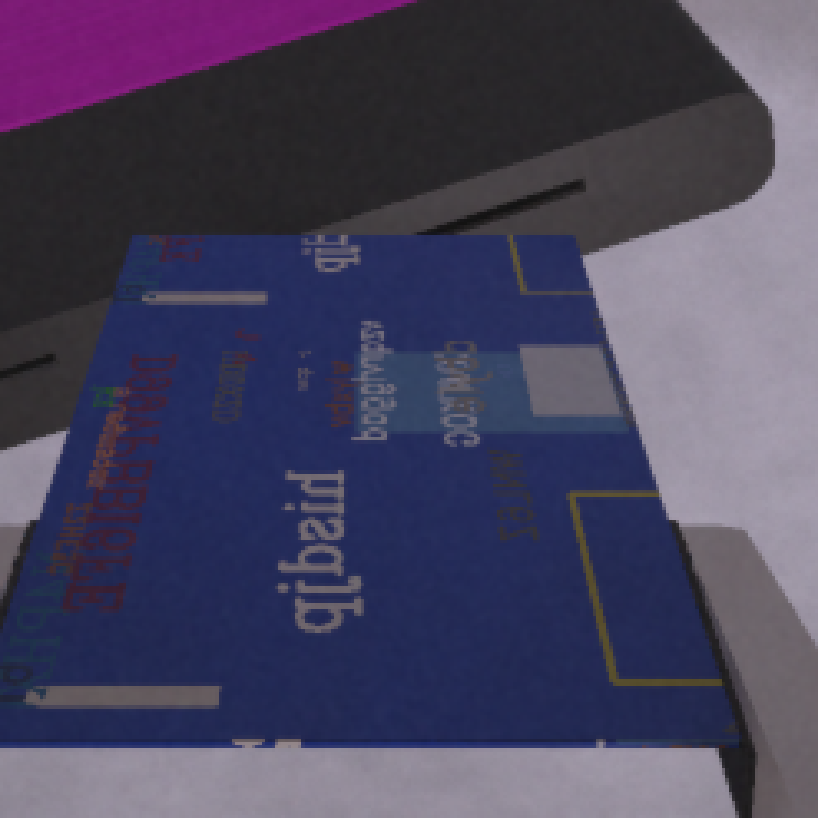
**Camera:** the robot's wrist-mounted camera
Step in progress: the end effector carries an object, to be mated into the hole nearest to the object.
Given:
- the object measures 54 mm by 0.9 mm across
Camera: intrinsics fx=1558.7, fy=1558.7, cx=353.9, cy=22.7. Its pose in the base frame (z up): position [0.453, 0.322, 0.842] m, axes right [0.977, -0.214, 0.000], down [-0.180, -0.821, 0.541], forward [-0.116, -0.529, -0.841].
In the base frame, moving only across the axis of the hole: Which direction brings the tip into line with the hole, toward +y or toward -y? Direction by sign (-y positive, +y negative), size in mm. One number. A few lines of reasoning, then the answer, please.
Move to the right ≈ 3.3 mm, along [0.97, 0.08, -0.23]
Move further from the camera ≈ 10.3 mm, along [0.08, -1.00, -0.02]
y: 3.3 × 0.08 + 10.3 × -1.0 = -10.0 mm
Answer: 10.0
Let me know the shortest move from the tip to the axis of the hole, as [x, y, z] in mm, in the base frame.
[3.9, -10.0, -0.9]
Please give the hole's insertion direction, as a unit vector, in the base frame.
[-0.23, 0.00, -0.97]
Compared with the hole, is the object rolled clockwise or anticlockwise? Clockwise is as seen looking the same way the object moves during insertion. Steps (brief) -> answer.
Across its tip, its midline runs from (144, 237) to (562, 237)
Matched to the hole, that would run from (153, 284) to (557, 189)
So it's rolled about 14° clockwise
Answer: Clockwise
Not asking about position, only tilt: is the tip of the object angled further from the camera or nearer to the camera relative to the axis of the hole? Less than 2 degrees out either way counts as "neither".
Further
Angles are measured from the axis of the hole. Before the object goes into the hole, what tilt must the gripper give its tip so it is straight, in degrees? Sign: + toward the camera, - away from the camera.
+17°
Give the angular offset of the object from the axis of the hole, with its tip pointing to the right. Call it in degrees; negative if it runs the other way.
8
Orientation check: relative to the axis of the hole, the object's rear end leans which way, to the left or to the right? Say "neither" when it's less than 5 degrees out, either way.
Left
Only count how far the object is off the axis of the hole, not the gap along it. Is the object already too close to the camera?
Yes
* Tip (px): (353, 237)
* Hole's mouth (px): (386, 250)
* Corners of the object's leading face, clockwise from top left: (144, 234), (562, 234), (562, 241), (144, 241)
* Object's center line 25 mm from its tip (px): (353, 333)
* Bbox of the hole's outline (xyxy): [192, 183, 575, 317]
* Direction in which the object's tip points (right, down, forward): [0.00, -0.28, 0.96]
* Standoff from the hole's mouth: 7.7 mm
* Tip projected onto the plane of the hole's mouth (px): (339, 201)
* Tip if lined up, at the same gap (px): (401, 287)
